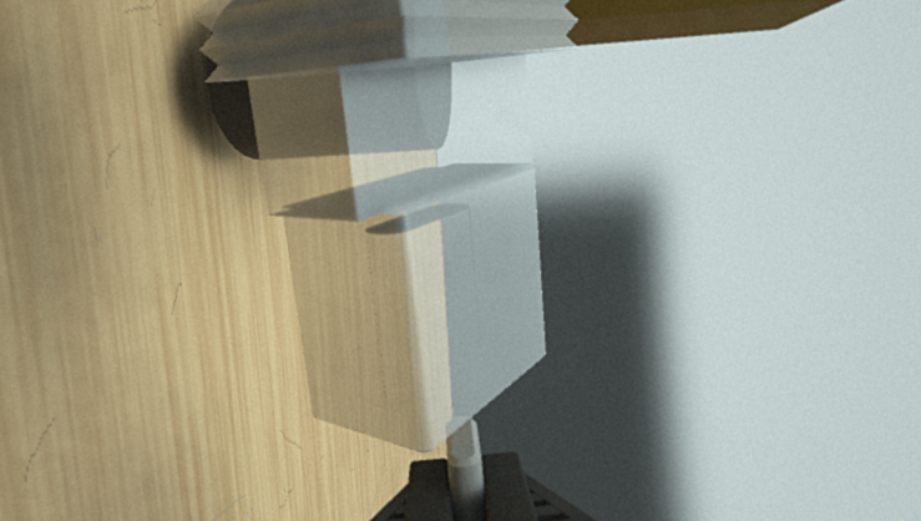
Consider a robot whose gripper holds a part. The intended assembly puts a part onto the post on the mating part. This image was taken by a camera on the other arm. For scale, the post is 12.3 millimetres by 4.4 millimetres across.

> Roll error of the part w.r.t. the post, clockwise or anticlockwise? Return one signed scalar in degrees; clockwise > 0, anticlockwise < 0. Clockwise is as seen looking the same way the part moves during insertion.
37

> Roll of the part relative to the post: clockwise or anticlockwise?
Clockwise

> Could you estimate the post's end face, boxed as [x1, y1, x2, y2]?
[450, 416, 474, 458]

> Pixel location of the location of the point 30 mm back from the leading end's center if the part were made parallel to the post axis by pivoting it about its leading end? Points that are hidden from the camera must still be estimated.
[406, 81]

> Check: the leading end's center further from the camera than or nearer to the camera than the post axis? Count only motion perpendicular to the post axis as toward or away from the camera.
Nearer

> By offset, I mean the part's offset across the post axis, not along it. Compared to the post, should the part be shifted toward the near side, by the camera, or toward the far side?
Toward the far side, 19.5 mm.

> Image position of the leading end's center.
[436, 384]

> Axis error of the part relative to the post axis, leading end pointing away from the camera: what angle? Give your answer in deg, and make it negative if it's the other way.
0

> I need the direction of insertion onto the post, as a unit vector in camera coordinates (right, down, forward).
[0.09, 0.97, 0.22]

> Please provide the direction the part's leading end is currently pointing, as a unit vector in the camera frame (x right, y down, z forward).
[0.09, 0.97, 0.22]

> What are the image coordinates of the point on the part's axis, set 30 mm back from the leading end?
[406, 81]

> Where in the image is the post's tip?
[462, 436]
